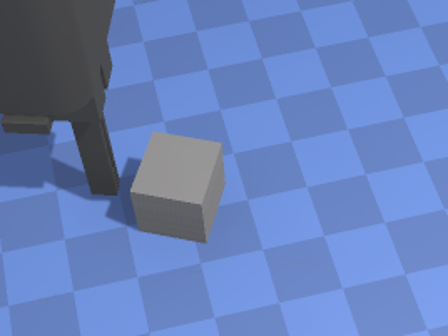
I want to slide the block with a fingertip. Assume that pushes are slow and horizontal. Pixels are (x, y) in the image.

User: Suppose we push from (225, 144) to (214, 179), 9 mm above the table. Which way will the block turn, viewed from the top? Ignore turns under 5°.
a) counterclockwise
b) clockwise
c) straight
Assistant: b
